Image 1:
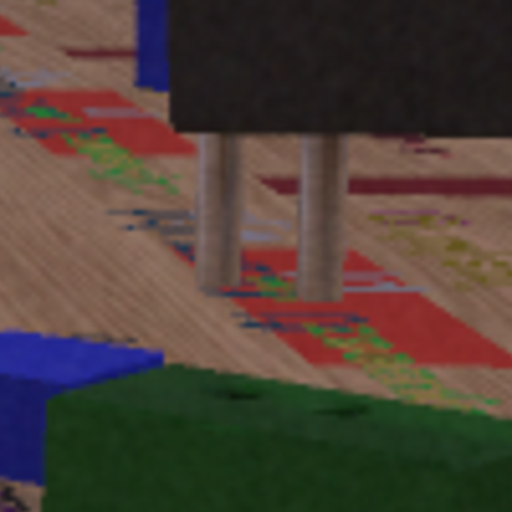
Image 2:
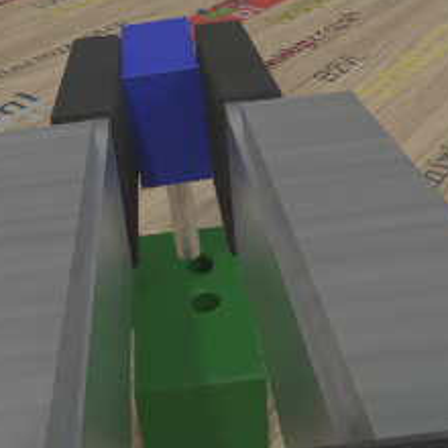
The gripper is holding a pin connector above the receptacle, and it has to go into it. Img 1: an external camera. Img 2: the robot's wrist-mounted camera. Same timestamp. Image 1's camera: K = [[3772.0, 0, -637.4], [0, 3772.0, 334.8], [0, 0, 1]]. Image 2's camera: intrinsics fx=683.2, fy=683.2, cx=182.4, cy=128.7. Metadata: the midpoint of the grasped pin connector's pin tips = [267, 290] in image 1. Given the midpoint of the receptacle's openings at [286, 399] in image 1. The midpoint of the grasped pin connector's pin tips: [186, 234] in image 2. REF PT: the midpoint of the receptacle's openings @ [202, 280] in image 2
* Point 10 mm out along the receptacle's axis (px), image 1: [291, 305]
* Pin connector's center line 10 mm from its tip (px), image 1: [270, 195]
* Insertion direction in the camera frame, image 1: [-0.01, 0.98, 0.20]
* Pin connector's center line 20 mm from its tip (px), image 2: [173, 153]
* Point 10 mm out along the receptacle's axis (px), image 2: [199, 244]
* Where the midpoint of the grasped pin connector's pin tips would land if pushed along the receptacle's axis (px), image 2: [191, 277]
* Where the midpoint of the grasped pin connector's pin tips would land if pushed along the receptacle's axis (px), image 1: [261, 400]
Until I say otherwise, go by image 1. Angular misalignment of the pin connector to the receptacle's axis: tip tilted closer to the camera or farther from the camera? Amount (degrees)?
2° farther
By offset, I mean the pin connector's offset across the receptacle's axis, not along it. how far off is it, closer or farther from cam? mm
closer, 1.3 mm
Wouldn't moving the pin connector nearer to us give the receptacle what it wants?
No
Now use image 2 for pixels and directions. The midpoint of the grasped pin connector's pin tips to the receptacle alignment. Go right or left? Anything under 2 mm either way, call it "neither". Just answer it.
Right
